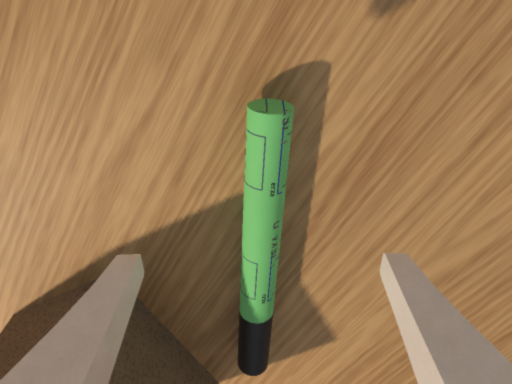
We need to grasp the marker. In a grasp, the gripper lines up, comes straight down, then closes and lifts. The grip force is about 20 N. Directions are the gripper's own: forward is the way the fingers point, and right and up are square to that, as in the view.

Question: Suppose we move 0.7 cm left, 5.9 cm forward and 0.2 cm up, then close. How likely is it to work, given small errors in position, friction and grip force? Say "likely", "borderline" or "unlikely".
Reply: likely

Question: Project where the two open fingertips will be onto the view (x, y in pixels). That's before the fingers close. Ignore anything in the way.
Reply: [162, 152] and [320, 151]

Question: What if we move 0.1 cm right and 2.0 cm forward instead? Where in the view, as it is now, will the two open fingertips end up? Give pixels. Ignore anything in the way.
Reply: [162, 217] and [366, 216]

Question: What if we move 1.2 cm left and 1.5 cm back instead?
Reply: [70, 311] and [345, 310]
